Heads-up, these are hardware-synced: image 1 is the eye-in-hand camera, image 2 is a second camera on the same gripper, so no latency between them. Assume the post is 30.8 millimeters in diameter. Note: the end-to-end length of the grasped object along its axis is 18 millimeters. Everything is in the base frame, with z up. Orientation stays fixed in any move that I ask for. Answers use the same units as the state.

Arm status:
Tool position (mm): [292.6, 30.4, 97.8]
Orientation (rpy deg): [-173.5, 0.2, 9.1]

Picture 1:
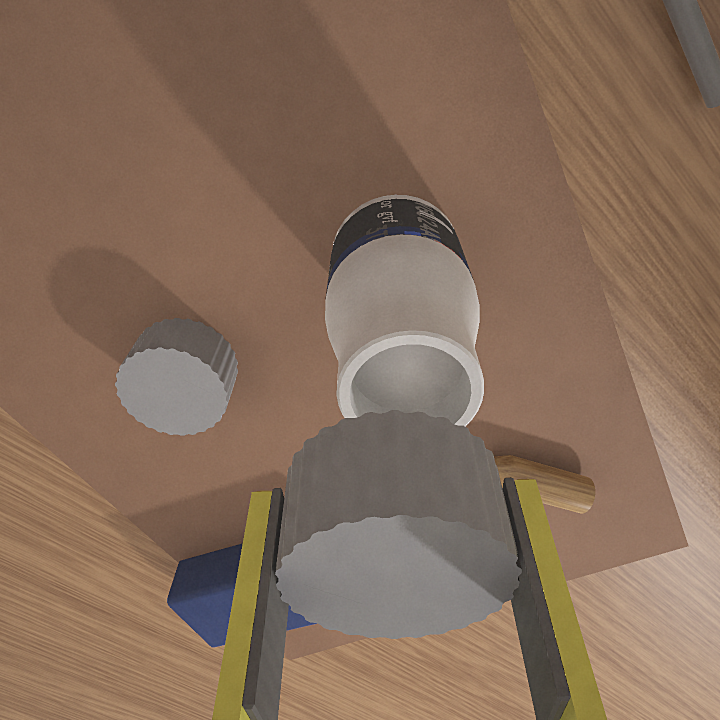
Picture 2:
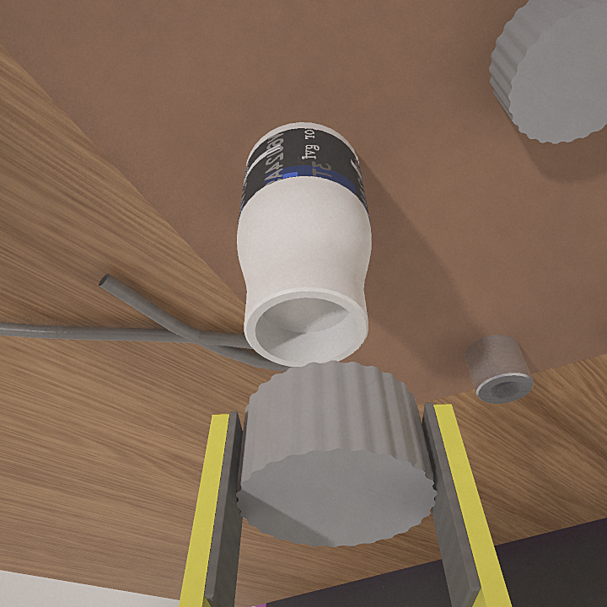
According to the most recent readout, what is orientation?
[-173.5, 0.2, 9.1]
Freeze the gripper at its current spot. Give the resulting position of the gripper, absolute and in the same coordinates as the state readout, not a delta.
[292.6, 30.4, 97.8]
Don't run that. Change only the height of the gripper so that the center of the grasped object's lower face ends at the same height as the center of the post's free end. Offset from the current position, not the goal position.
[0.0, 0.0, -24.0]
